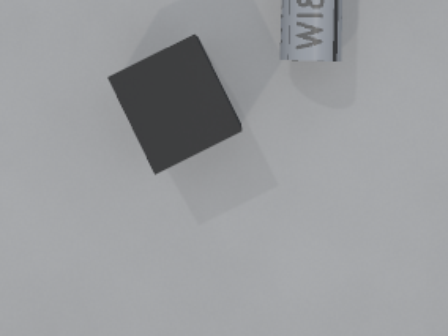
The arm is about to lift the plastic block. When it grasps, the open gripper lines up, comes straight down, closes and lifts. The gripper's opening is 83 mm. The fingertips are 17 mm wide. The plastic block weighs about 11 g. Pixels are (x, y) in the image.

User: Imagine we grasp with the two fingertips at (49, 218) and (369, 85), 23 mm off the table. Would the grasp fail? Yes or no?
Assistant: Yes
